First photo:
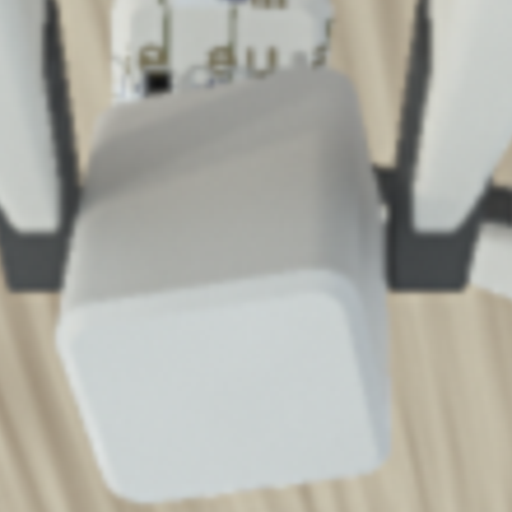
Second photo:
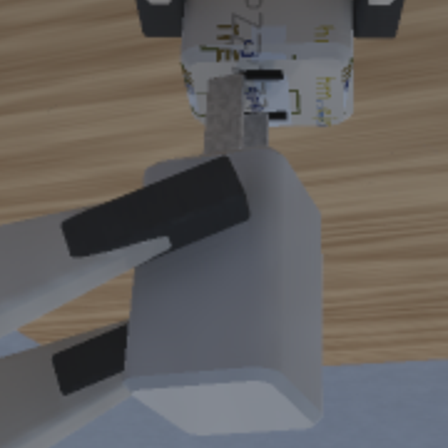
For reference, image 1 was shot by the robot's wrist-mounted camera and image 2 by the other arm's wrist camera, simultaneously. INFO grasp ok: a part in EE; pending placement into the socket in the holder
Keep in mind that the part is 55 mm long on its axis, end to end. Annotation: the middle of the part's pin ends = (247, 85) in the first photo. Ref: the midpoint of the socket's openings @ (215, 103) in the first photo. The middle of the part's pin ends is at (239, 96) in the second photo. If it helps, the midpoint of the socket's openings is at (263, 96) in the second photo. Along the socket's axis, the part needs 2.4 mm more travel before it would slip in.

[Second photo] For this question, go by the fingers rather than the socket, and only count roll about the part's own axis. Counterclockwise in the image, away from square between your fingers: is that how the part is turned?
Yes

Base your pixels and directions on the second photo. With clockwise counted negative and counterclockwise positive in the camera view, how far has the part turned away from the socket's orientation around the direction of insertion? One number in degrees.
+15°

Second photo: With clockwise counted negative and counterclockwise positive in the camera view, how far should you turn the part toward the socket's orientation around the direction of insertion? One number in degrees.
-15°

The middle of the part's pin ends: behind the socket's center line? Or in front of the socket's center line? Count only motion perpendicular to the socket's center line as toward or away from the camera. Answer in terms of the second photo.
In front

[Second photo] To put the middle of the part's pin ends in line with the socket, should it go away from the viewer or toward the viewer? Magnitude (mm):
3.1 mm away

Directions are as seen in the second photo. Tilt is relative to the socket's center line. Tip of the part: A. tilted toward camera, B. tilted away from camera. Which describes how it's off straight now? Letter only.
A

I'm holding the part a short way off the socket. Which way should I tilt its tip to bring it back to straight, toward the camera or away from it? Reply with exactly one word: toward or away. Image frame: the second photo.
away

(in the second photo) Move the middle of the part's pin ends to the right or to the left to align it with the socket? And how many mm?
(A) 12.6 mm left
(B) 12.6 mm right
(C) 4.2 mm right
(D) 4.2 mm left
C

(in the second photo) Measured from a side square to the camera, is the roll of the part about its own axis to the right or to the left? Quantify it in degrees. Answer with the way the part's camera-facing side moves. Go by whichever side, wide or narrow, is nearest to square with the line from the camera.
21° left

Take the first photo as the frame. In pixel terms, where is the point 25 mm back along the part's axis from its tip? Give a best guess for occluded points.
(239, 212)

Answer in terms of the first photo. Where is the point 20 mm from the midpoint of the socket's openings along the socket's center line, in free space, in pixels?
(213, 203)

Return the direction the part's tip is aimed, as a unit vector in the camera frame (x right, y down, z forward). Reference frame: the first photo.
[0.08, -0.65, 0.76]

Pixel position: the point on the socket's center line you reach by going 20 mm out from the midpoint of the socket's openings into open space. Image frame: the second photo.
(260, 193)

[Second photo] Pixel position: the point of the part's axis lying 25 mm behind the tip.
(234, 224)

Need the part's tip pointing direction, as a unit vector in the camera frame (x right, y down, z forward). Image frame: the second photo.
[0.03, -0.84, 0.55]

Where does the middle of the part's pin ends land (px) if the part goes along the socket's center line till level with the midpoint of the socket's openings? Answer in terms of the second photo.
(240, 85)

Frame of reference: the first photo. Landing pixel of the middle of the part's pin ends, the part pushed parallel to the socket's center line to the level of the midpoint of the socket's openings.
(247, 74)
